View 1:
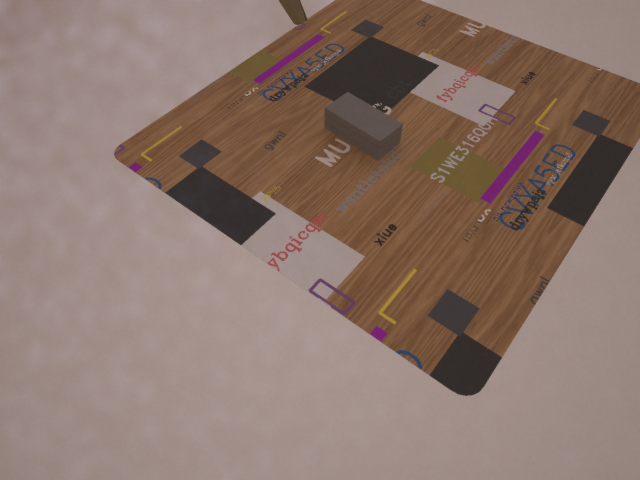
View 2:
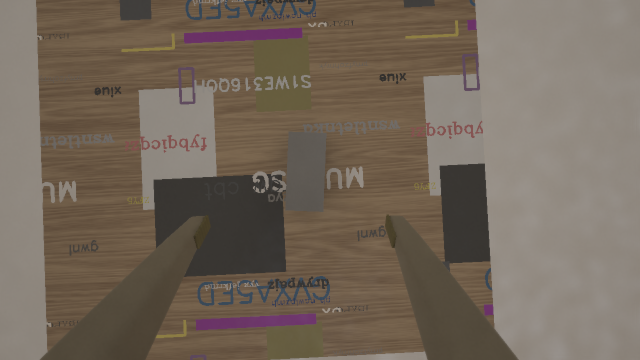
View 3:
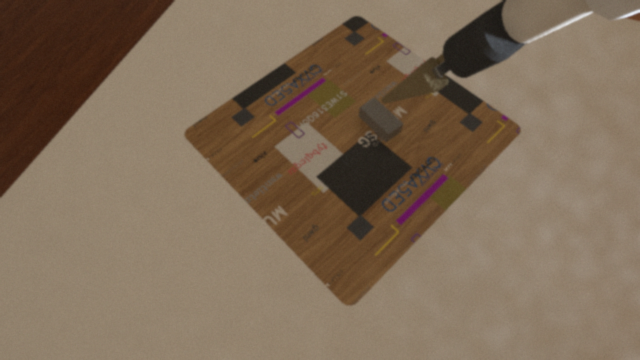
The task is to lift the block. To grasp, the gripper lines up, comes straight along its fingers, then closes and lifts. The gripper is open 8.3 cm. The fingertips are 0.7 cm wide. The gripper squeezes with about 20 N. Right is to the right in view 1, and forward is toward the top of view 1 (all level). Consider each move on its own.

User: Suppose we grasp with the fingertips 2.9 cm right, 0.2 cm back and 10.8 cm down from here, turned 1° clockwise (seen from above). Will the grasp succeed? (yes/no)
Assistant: yes

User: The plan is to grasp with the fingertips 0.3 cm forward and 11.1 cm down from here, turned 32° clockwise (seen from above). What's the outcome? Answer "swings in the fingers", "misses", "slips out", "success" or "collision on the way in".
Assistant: slips out

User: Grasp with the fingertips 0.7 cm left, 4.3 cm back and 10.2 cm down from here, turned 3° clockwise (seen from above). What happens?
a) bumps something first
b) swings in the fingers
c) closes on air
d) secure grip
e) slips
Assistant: a

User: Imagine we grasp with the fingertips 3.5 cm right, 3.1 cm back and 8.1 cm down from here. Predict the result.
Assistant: The fingers miss it, and close on air.

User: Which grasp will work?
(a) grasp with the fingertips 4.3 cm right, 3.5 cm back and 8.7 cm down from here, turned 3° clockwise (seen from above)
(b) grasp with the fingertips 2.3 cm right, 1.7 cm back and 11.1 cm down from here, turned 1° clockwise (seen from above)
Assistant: (b)

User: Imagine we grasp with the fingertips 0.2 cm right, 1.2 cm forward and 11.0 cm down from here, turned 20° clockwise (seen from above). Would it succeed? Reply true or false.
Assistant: false

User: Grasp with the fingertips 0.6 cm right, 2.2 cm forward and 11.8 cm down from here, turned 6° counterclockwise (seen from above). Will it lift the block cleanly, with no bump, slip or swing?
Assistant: No
